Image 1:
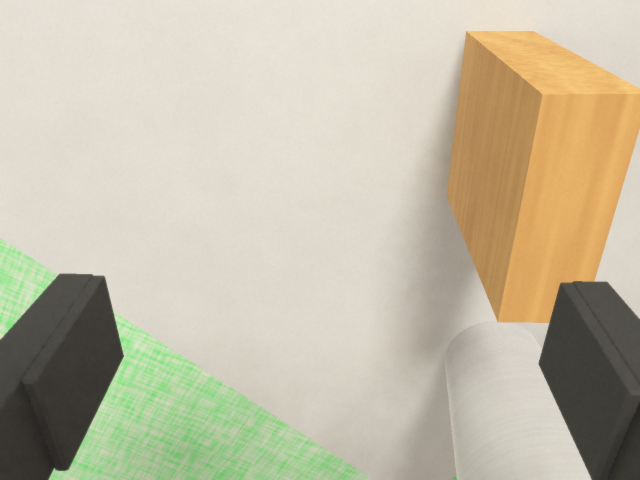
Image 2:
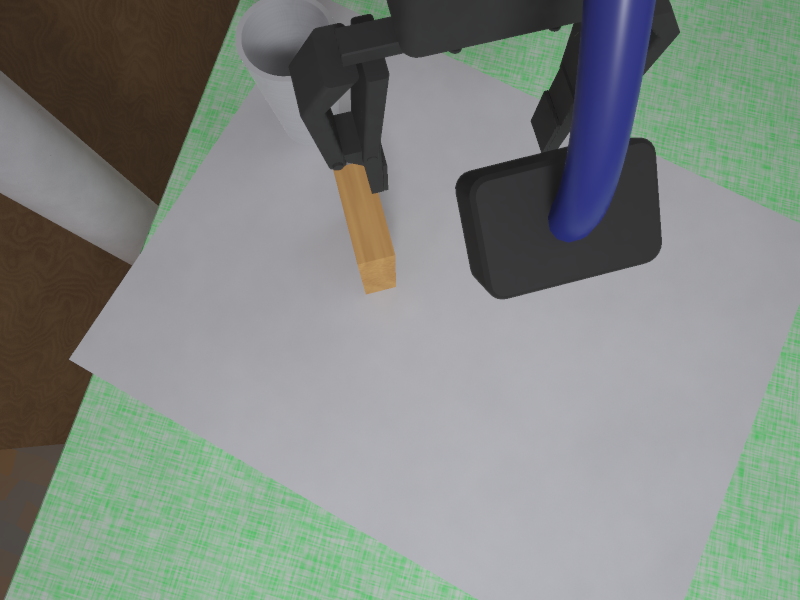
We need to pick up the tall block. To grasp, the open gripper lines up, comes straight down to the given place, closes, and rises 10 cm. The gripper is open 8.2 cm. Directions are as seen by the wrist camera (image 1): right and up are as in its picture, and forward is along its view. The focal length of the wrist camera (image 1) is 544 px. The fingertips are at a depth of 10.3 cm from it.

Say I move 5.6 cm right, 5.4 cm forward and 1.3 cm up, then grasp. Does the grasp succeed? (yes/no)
yes

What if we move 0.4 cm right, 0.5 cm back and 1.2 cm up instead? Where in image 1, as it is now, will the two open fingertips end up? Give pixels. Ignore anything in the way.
[127, 255] and [580, 261]

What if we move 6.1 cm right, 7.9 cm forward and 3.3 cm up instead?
[386, 185] and [633, 188]

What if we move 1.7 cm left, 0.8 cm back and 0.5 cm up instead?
[6, 295] and [470, 303]

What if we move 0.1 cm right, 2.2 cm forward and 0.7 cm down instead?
[155, 335] and [512, 341]

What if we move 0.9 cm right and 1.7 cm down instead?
[160, 405] and [593, 413]

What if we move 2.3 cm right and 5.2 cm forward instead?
[264, 291] and [552, 295]
